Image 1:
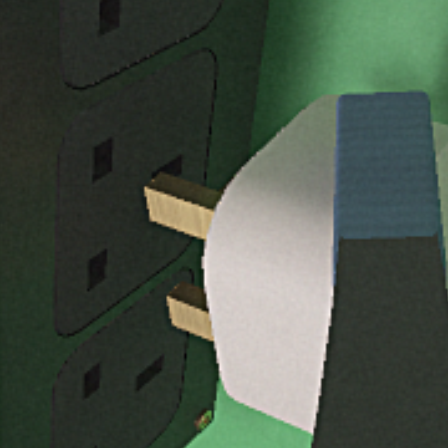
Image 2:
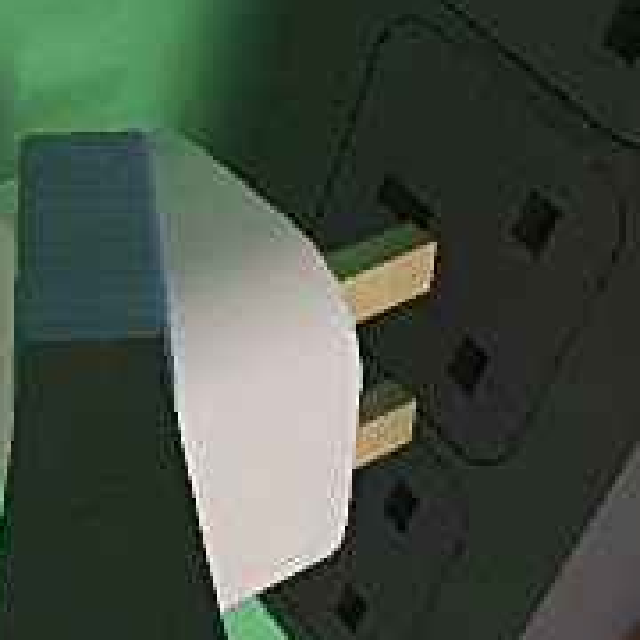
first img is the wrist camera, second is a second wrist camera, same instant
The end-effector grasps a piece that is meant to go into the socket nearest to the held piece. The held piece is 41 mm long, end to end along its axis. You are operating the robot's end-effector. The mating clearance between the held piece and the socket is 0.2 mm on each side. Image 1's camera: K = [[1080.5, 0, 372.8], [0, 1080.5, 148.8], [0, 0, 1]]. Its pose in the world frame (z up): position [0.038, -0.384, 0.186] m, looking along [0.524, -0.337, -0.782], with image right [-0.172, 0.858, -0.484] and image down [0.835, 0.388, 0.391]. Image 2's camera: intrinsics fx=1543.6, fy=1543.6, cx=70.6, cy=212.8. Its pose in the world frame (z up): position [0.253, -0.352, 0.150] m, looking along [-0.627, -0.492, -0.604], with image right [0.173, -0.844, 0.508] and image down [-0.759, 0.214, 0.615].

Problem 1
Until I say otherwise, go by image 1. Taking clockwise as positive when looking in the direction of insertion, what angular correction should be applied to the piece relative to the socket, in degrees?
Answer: 9°
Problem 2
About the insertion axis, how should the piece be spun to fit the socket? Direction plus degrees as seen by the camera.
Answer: CW 9°
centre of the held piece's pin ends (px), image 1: (200, 215)
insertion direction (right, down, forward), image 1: [-0.86, -0.39, 0.34]
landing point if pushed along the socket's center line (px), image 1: (136, 183)
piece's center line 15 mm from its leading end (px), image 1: (278, 243)
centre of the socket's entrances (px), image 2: (445, 244)
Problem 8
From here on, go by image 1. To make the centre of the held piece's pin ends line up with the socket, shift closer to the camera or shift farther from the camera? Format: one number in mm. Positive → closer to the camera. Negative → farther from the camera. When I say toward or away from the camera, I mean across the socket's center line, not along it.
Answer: -1.9
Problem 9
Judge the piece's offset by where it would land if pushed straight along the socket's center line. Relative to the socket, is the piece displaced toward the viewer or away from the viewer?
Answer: Toward the viewer
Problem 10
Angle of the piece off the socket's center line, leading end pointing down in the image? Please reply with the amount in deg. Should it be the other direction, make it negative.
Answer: 6
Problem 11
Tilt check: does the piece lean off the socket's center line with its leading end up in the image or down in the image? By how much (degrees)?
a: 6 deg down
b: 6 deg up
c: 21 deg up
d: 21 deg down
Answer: a
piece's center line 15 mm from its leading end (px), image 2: (249, 335)
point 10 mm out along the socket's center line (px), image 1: (186, 216)
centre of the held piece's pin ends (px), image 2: (357, 288)
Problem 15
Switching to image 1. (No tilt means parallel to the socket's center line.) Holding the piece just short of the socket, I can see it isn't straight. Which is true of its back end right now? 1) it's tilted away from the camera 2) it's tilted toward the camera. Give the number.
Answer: 2
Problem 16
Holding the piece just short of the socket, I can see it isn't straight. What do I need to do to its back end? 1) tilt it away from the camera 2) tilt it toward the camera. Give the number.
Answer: 1
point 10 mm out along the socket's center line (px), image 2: (381, 264)
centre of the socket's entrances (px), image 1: (138, 191)
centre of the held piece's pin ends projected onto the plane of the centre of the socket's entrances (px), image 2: (443, 261)
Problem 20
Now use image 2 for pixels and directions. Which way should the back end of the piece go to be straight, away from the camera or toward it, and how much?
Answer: Toward the camera, 7 degrees.
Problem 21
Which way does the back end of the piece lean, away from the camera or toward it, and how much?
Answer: Away from the camera, 7 degrees.
